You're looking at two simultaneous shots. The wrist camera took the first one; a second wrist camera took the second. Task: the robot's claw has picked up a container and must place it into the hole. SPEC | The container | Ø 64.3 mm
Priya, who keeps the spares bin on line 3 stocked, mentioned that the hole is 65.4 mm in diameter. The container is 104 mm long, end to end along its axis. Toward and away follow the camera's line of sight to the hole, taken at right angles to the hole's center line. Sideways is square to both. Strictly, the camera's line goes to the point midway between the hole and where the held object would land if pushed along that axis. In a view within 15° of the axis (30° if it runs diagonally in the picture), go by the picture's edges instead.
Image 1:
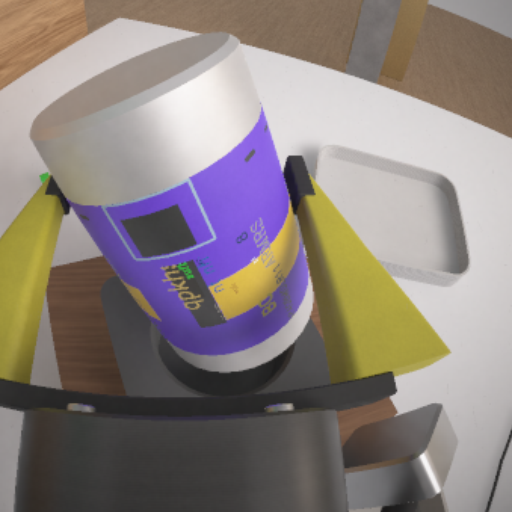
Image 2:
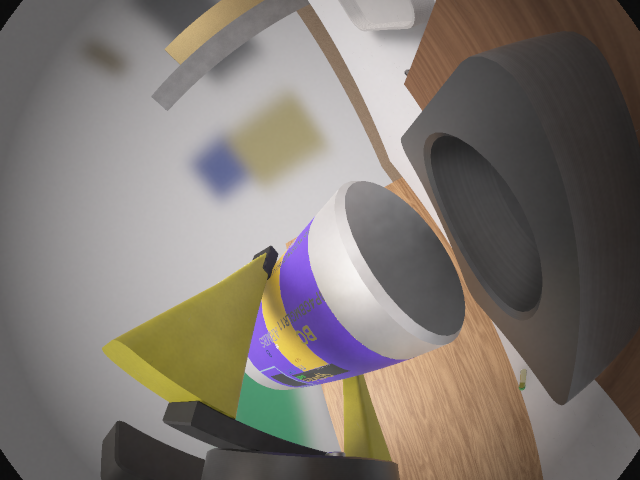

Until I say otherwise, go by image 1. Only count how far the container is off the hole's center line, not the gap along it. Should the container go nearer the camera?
Yes
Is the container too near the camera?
No
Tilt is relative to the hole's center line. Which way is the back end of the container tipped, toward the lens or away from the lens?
Away from the lens
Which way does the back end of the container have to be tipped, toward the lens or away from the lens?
Toward the lens
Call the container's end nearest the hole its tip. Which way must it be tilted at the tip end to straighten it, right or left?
left
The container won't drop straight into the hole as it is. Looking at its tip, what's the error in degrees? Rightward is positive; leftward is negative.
+27°
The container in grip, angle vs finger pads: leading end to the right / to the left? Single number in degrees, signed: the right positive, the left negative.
22
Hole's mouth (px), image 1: x=224, y=329
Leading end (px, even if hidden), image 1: x=238, y=307
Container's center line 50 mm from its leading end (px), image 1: x=196, y=221
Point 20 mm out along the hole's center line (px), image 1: x=229, y=313
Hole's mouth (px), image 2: x=475, y=229
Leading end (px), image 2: x=416, y=249
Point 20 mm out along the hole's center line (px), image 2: x=426, y=257
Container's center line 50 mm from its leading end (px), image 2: x=329, y=309
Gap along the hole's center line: 21.9 mm
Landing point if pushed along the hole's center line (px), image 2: x=470, y=218
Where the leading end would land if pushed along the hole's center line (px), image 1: x=232, y=324
